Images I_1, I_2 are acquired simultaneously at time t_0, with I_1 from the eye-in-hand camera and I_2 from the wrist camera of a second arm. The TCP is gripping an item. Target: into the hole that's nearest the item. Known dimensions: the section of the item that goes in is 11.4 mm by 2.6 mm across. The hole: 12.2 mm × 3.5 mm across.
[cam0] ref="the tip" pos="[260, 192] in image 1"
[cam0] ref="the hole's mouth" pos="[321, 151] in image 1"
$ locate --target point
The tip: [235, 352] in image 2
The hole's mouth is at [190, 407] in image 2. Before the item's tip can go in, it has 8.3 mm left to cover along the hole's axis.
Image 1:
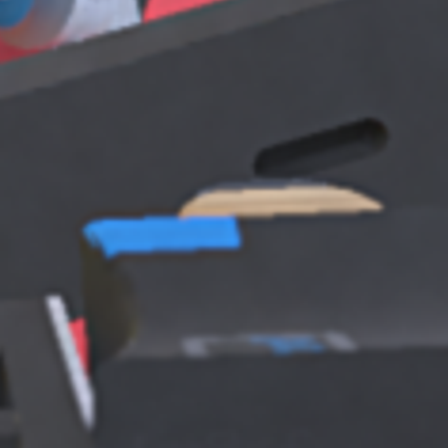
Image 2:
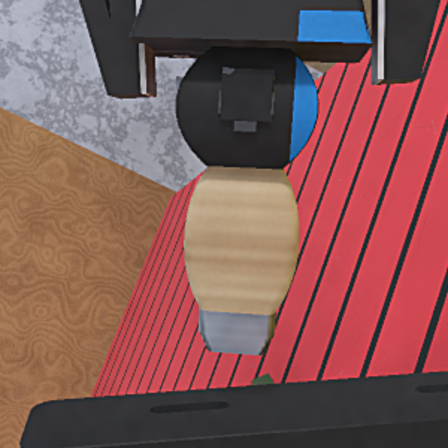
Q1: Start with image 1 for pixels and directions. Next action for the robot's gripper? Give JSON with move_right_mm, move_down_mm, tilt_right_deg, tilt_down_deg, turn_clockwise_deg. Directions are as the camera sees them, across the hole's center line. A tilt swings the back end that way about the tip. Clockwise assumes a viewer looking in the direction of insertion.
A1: {"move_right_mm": 6.9, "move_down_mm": -1.5, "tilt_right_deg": 5, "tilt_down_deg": -1, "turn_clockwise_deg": -13}
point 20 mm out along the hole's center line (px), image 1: [380, 208]
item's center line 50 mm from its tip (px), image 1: [359, 419]
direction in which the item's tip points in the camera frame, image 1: [0.03, -0.17, 0.98]
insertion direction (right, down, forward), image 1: [-0.05, -0.15, 0.99]
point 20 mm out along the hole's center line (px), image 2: [183, 277]
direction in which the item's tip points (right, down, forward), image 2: [-0.04, 0.98, 0.21]
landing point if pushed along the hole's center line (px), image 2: [236, 404]
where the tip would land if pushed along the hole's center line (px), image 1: [241, 169]

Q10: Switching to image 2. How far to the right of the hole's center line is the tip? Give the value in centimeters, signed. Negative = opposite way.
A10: 0.7

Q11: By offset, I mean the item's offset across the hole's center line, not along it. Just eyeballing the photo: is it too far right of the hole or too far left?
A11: It's too far right.
